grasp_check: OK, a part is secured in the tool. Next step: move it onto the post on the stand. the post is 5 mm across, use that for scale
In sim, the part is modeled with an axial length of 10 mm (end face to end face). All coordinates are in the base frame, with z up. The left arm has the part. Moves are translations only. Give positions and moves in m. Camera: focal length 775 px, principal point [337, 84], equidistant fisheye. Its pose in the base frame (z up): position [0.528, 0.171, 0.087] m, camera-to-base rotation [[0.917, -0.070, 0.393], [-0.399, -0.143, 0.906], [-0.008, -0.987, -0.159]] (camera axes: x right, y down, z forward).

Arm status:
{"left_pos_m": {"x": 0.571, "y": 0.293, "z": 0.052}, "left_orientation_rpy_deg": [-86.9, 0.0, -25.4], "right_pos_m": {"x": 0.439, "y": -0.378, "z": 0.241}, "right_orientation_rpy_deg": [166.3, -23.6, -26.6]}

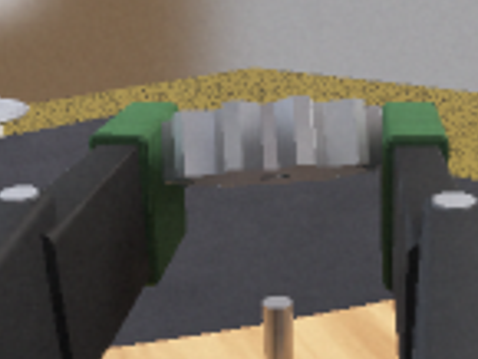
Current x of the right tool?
0.439
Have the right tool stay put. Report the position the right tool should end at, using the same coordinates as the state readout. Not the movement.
{"x": 0.439, "y": -0.378, "z": 0.241}
